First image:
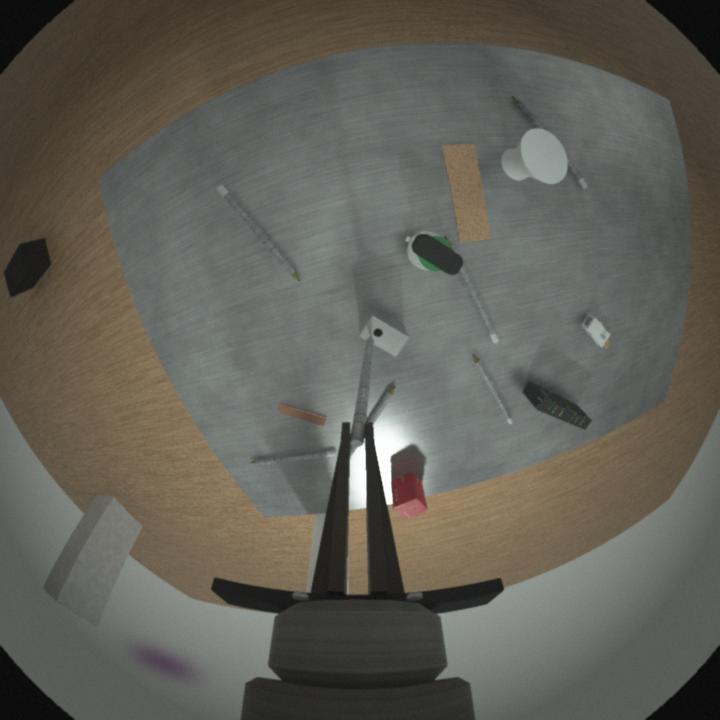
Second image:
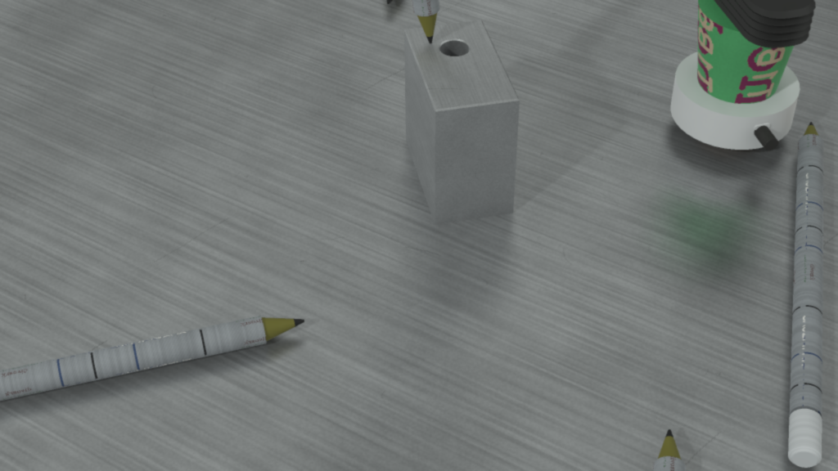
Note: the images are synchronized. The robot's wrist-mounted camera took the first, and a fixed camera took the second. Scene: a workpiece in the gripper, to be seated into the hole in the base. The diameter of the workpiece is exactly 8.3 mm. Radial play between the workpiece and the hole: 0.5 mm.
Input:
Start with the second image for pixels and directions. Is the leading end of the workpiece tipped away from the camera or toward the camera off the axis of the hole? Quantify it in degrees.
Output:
toward, 2 degrees
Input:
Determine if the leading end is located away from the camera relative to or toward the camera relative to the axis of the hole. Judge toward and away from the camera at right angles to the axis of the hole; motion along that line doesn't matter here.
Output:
away
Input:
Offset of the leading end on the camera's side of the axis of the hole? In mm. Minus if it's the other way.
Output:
-2.3
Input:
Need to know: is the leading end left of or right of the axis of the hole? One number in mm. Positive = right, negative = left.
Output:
-7.5
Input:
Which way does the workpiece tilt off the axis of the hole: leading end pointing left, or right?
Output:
right
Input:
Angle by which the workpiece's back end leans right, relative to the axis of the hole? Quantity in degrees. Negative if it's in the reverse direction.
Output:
-6
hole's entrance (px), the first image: (377, 332)
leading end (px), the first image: (371, 336)
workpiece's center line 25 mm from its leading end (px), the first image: (369, 347)
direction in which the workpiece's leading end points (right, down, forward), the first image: [0.09, -0.48, 0.87]
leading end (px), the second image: (430, 42)
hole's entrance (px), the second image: (454, 47)
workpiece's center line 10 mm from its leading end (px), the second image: (427, 15)
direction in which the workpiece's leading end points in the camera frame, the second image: [0.11, 0.76, 0.64]
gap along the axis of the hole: 0.2 mm
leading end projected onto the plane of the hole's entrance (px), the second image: (430, 43)
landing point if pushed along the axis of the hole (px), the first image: (371, 336)
